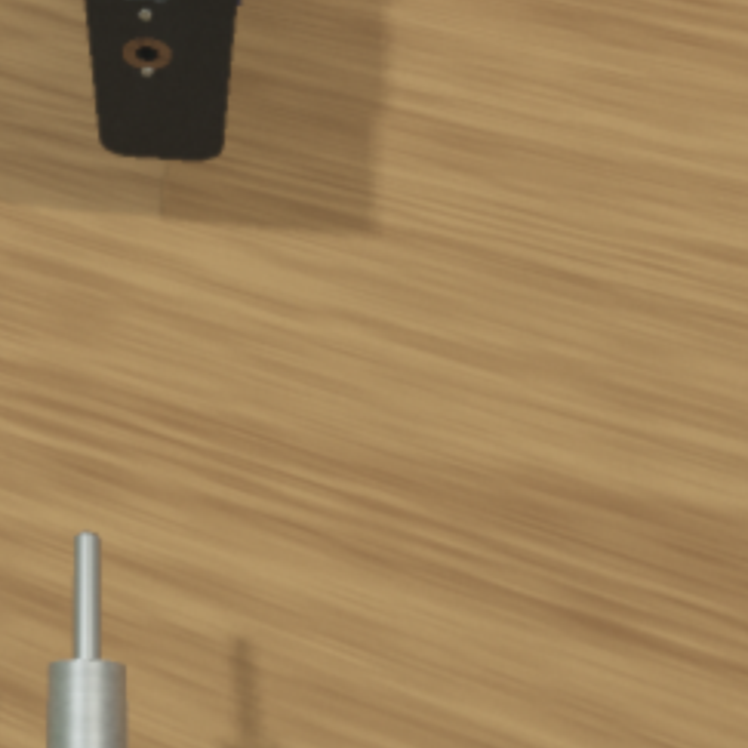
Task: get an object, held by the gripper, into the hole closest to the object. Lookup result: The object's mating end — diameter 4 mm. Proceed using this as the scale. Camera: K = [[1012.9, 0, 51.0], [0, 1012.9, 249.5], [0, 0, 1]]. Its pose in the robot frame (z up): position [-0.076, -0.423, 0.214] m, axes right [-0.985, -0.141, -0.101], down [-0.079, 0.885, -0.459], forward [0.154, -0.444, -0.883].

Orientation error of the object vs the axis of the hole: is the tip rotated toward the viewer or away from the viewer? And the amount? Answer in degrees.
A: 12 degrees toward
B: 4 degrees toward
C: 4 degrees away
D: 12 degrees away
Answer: C
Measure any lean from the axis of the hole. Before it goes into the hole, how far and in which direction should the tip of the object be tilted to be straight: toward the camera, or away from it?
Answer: 4° toward the camera
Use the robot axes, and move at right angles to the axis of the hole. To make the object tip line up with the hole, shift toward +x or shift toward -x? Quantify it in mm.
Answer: 0.0 mm
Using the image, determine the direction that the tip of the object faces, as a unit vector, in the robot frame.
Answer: [0.13, -0.99, -0.06]
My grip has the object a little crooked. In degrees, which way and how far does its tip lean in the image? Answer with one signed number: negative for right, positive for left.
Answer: 7°
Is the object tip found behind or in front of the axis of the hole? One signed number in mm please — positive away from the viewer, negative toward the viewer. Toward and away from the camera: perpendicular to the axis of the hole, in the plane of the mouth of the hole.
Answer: -0.6
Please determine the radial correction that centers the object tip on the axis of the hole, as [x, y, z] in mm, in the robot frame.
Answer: [0.0, 0.0, -0.6]
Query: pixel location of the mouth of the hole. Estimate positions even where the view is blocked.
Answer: (146, 53)
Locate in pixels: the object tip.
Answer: (87, 534)
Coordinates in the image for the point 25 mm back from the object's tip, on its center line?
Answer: (86, 721)
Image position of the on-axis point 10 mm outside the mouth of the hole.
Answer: (141, 98)
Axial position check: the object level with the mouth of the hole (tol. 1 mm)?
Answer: no
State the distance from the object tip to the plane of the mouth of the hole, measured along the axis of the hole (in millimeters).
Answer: 88.2 mm
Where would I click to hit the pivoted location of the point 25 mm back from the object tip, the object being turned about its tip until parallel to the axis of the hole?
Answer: (63, 720)
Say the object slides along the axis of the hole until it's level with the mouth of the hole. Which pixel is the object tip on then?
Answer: (146, 52)
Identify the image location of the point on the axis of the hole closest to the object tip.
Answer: (87, 534)
